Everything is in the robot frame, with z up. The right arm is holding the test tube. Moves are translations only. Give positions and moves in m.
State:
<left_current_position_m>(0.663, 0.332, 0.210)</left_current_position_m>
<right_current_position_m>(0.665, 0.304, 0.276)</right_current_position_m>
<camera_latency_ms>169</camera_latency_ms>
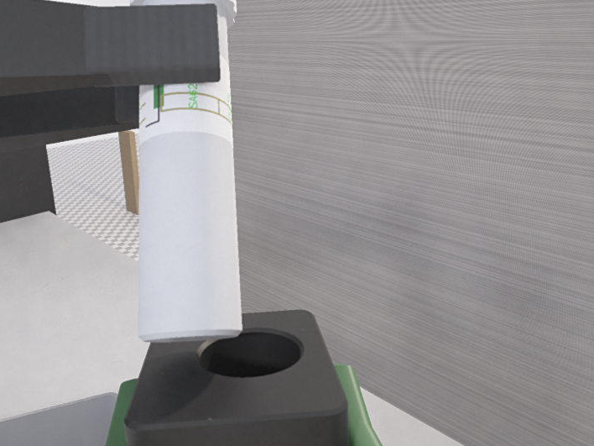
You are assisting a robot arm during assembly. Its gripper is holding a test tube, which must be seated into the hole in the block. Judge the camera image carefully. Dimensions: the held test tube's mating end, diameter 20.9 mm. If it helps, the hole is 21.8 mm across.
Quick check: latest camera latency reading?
169 ms
